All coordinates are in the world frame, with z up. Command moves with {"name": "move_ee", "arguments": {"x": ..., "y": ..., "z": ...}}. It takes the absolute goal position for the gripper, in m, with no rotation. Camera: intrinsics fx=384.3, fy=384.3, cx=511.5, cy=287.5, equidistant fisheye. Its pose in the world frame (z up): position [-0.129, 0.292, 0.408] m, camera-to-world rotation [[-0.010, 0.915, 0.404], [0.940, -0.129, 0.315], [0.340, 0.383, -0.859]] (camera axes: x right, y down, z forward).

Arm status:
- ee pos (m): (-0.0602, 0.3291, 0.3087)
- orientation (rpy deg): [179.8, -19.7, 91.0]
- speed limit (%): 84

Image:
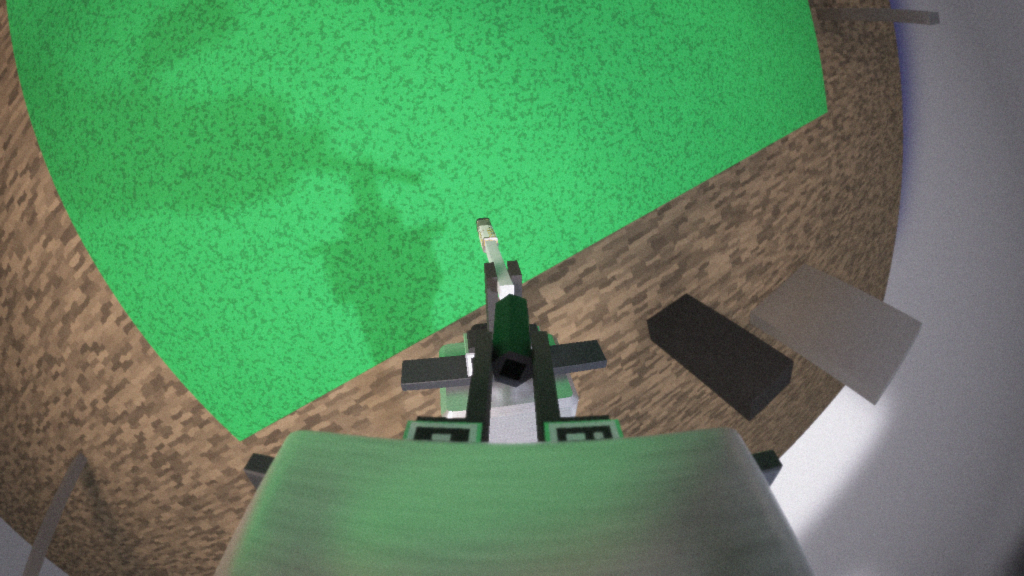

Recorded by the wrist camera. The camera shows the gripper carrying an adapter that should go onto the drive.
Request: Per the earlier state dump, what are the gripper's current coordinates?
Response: (-0.0602, 0.3291, 0.3087)
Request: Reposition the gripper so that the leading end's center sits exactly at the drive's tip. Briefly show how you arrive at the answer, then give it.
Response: Now at (-0.0602, 0.3291, 0.3087)
Move by (-0.0002, 0.0030, -0.0154)
x: -0.0602 - 0.0002 = -0.0604
y: 0.3291 + 0.0030 = 0.3321
z: 0.3087 - 0.0154 = 0.2933
=> {"name": "move_ee", "arguments": {"x": -0.0604, "y": 0.3321, "z": 0.2933}}
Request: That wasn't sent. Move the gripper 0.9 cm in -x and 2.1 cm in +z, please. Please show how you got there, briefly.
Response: Now at (-0.0602, 0.3291, 0.3087)
Move by (-0.0090, 0.0000, 0.0210)
x: -0.0602 - 0.0090 = -0.0692
y: 0.3291 + 0.0000 = 0.3291
z: 0.3087 + 0.0210 = 0.3297
=> {"name": "move_ee", "arguments": {"x": -0.0692, "y": 0.3291, "z": 0.3297}}
